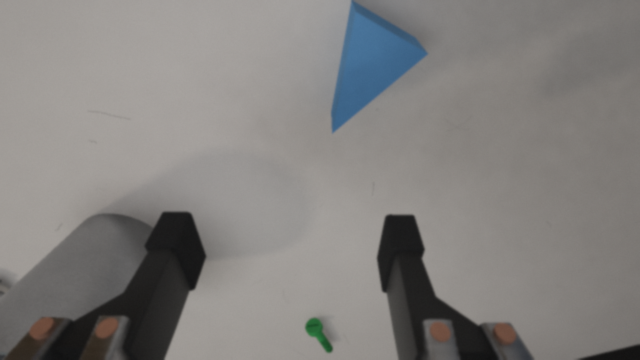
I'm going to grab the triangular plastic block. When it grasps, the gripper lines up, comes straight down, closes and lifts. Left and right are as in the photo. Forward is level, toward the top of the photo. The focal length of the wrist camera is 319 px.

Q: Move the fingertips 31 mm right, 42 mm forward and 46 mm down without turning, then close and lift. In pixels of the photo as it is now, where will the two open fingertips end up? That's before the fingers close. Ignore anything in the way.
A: [291, 71] and [458, 74]

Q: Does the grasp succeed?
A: No
